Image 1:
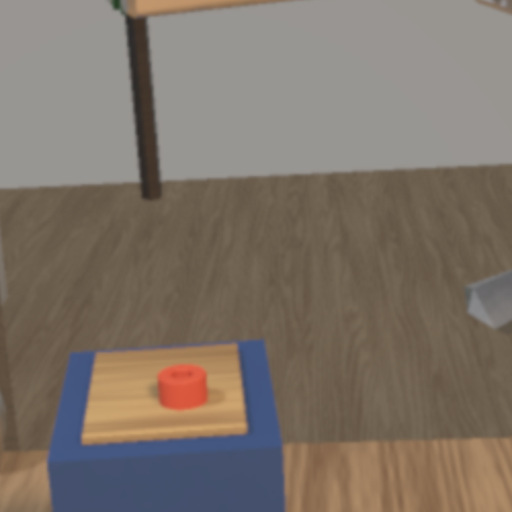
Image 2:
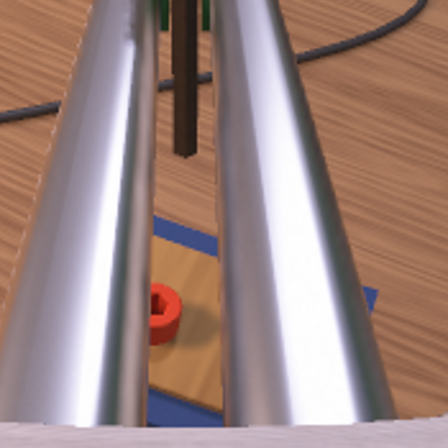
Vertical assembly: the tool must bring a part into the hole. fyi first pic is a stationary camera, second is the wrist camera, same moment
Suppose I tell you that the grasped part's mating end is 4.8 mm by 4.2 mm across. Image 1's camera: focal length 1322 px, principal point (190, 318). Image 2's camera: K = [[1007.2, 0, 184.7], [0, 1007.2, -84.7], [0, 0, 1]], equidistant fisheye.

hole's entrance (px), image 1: (181, 372)
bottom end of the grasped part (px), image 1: (152, 197)
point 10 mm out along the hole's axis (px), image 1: (178, 331)
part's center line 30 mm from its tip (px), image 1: (140, 61)
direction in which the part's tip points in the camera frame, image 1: [0.07, 0.89, 0.45]
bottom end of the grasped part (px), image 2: (185, 150)
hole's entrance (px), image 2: (154, 303)
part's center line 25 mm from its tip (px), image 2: (185, 33)
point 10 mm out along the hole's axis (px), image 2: (159, 273)
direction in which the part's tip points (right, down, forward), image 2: [0.00, 0.87, 0.49]
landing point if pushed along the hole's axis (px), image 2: (161, 291)
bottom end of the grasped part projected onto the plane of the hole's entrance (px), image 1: (166, 373)

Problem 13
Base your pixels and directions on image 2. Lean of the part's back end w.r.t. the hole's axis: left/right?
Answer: left

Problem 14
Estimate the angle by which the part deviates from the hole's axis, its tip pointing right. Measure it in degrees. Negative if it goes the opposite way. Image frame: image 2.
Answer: 7

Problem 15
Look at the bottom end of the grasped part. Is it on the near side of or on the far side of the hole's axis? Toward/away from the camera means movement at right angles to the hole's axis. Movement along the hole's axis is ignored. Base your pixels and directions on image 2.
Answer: far side

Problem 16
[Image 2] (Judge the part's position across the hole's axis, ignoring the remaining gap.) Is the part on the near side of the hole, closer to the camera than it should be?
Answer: No

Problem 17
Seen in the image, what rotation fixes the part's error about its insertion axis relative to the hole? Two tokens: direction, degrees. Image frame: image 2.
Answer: clockwise 20

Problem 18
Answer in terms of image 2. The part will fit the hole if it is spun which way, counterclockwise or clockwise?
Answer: clockwise

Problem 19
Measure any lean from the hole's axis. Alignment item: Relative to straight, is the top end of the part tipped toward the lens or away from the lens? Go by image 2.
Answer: The top end is tipped 2° away from the lens.

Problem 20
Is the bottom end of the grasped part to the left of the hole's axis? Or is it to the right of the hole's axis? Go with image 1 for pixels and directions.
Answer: left
